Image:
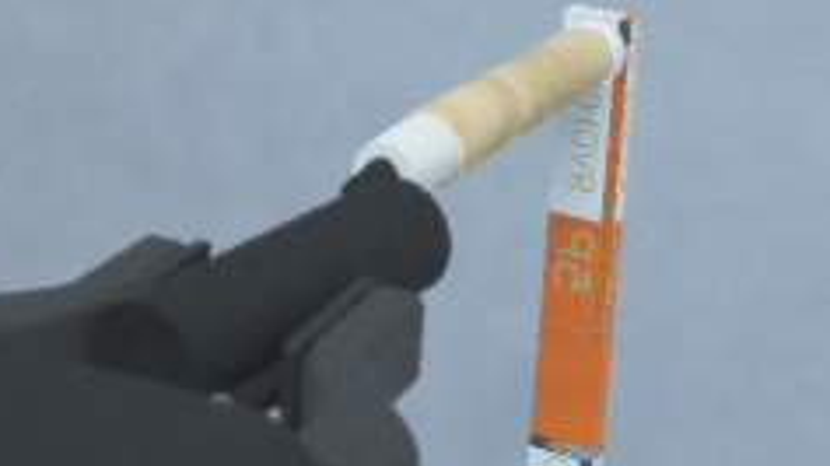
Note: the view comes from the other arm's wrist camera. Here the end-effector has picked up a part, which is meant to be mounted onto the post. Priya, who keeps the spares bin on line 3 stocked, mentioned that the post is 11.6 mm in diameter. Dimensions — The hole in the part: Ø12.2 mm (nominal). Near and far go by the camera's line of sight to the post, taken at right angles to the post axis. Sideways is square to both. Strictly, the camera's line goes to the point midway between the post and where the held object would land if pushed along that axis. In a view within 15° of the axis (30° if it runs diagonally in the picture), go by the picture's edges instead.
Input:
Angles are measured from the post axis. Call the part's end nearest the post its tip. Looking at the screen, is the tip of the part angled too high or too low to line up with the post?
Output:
Too low
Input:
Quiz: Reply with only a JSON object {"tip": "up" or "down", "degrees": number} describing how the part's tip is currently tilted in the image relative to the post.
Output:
{"tip": "down", "degrees": 3}
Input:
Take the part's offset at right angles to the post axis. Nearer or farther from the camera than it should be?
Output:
nearer
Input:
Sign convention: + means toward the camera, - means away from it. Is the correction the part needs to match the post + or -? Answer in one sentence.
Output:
The correction is -.
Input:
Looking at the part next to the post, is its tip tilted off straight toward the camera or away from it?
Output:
Its tip is tilted off toward the camera.
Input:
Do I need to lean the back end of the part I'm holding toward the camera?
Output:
Yes.
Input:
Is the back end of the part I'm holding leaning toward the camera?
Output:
No.
